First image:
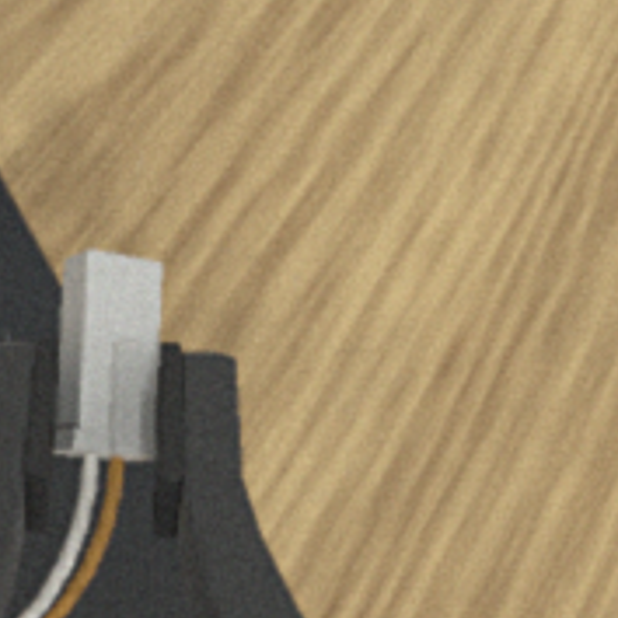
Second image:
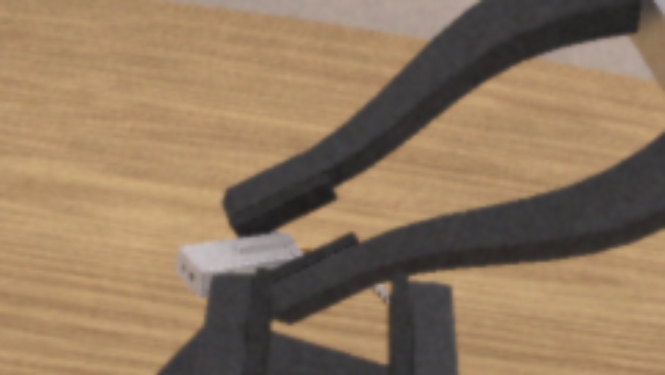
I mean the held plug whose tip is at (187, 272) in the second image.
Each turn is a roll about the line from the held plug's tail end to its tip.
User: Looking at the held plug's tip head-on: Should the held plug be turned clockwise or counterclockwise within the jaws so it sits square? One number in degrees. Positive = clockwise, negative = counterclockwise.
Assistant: 30
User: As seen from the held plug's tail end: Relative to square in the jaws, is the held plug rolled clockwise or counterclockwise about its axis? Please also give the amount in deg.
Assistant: Clockwise, 30°
